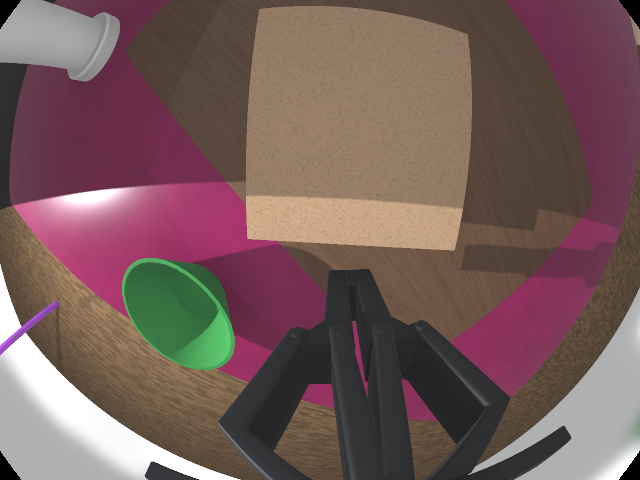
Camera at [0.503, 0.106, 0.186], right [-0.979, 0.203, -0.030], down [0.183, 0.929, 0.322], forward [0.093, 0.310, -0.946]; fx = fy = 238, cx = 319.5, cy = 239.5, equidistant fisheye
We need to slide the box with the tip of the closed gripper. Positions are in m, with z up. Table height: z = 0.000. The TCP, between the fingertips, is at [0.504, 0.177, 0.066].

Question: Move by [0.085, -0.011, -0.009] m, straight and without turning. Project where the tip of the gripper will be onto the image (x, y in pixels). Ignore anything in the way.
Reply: [218, 285]

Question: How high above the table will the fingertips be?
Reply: 0.057 m

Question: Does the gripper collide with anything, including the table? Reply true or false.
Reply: false

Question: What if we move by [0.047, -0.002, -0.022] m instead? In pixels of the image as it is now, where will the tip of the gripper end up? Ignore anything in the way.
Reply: [277, 280]

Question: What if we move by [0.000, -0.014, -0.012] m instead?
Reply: [344, 258]

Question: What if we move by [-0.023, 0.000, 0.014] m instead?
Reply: [393, 293]

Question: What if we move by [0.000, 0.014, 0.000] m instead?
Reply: [352, 307]

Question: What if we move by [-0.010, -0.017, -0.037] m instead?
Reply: [355, 237]

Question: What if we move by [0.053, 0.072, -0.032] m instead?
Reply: [298, 348]

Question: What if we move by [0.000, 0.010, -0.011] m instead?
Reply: [350, 292]
